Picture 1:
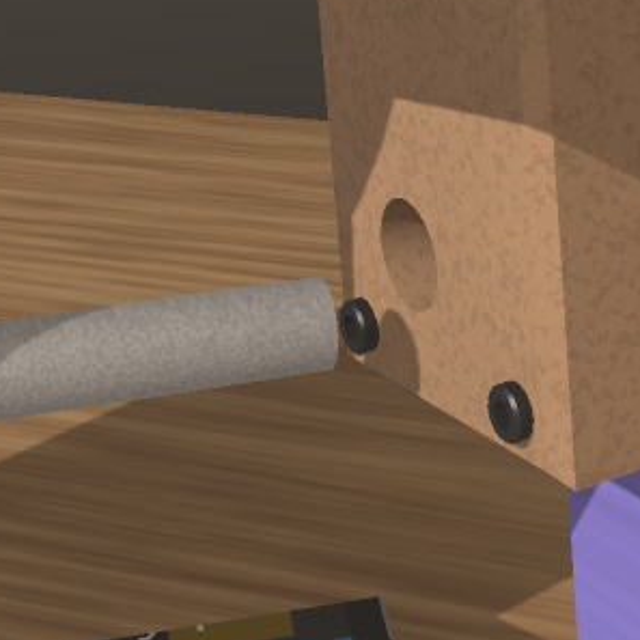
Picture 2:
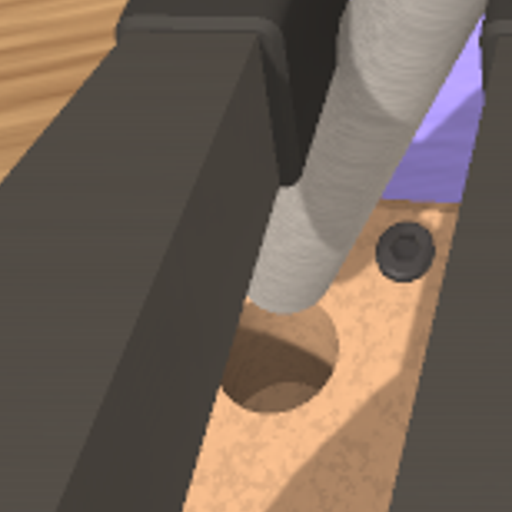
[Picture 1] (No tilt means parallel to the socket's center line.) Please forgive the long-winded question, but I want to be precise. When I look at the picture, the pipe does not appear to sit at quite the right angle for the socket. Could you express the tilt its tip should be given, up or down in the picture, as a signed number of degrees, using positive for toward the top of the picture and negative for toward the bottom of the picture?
+7°
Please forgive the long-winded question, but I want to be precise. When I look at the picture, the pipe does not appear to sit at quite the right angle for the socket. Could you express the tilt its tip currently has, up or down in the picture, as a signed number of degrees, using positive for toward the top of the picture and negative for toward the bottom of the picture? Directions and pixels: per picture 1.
-7°
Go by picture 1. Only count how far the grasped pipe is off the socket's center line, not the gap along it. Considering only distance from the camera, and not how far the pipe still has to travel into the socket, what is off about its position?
It is too far from the camera
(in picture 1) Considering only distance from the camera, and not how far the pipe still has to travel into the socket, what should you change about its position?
Move it closer to the camera
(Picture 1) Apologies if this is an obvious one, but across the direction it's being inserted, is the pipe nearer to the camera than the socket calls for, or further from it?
further
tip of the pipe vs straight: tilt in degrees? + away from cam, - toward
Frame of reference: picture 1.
-9°
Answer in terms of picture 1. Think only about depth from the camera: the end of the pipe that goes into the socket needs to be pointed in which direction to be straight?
Away from the camera
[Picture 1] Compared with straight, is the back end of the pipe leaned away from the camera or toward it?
Away from the camera
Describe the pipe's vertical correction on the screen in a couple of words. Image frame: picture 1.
Move it up
